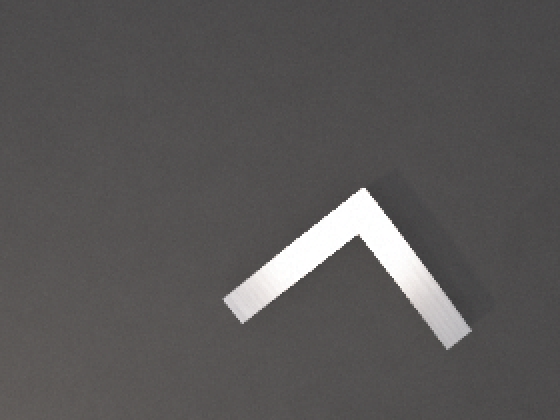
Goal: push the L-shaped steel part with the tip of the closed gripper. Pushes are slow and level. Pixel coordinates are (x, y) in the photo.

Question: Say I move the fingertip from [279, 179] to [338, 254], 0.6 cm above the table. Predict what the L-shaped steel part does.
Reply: It slides along with almost no turn.
